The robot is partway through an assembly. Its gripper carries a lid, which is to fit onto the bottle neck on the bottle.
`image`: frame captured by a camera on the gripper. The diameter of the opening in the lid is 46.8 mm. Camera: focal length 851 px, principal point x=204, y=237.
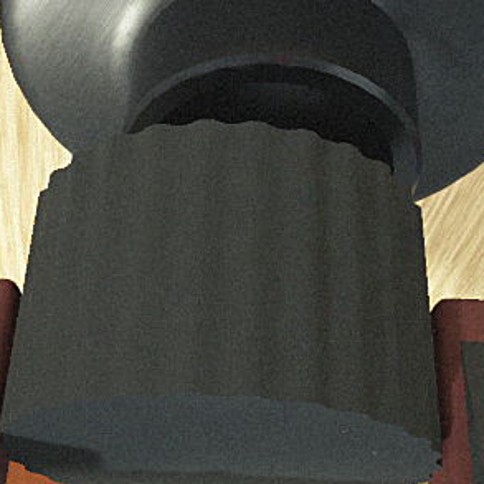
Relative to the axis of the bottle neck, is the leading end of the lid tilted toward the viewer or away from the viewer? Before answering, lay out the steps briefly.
If it were straight, the lid would be seen about 53° from end-on
It's seen about 61° from end-on
Its rear end leans 61 - 53 = 8° away from the viewer, so its leading end points toward the viewer
Final answer: toward

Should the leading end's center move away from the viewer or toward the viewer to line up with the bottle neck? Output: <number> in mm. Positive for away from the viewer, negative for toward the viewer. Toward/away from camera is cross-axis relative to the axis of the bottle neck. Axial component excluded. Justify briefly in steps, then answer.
Leading end at x=227, y=234, bottle neck at x=267, y=175
Gap along the axis ≈ 12.1 mm
Pushed straight on, it lands at x=233, y=169
Its miss has a component of 3.9 px toward the viewer
Scale that way ≈ 4.5 px/mm
Offset = 3.9 / 4.5 = 0.9 mm
Final answer: 0.9

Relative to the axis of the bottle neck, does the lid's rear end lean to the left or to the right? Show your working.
Leading end at x=227, y=234
30 mm back along its center line: x=218, y=448
If it were straight, that would be at x=211, y=435
The difference has a component of 7.7 px to the right
At about 8.34 px/mm, that's 7.7 / 8.34 = 0.9 mm
Its rear end leans asin(0.9 / 30) = 2° that way, so its leading end points to the left
Final answer: right

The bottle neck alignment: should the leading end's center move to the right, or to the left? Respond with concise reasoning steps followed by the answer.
Leading end at x=227, y=234, bottle neck at x=267, y=175
Gap along the axis ≈ 12.1 mm
Pushed straight on, it lands at x=233, y=169
Its miss has a component of 34.5 px to the left
Scale that way ≈ 6.77 px/mm
Offset = 34.5 / 6.77 = 5.1 mm
Final answer: right

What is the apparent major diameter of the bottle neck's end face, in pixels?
293 px

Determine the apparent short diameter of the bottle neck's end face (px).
195 px

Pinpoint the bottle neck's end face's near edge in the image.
x=277, y=64

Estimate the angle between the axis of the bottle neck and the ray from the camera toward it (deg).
49°

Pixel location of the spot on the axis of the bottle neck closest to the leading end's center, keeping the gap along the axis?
x=264, y=240
